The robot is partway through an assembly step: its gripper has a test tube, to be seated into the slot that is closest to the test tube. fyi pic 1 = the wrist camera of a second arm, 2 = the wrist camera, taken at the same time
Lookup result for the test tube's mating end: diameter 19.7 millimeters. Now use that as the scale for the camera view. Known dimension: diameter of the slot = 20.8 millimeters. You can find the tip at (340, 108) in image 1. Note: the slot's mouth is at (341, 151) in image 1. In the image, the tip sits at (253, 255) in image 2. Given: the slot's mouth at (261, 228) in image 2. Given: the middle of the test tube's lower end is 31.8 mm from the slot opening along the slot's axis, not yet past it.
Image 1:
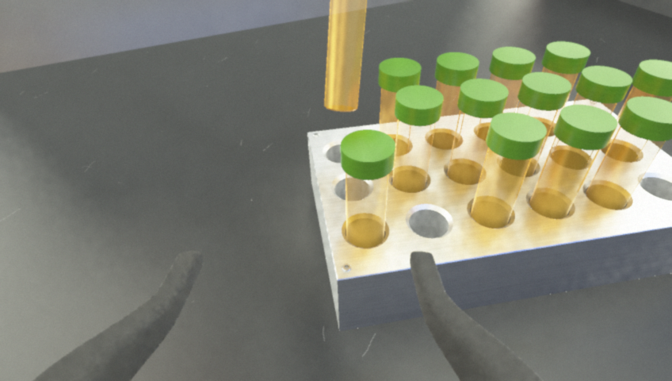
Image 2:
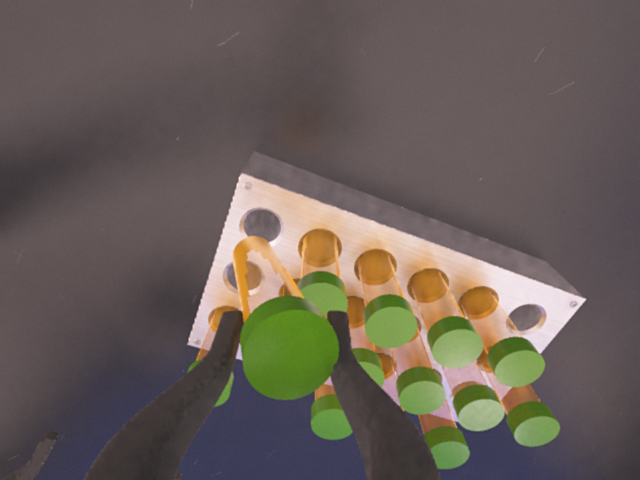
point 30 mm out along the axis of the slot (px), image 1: (340, 110)
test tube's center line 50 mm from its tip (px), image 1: (347, 17)
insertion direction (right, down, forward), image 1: [0.02, 0.75, 0.66]
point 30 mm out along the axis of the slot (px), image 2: (253, 254)
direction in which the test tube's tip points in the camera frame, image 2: [-0.25, -0.21, 0.94]
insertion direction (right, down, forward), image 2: [0.00, -0.45, 0.89]
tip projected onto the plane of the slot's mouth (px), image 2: (261, 228)
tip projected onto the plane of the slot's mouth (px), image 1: (341, 151)
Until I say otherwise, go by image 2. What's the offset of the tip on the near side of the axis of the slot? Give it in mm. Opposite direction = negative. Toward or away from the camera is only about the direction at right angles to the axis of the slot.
0
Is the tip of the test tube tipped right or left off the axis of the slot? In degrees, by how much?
left, 9°
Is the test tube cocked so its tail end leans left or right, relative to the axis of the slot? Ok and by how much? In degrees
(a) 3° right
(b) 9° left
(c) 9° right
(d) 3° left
c
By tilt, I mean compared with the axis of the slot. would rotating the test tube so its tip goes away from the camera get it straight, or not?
no
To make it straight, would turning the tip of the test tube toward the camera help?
Yes
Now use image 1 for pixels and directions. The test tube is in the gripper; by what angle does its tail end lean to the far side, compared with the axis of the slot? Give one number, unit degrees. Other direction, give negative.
19
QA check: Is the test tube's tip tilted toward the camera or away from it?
The tip is tilted 19° toward the camera.
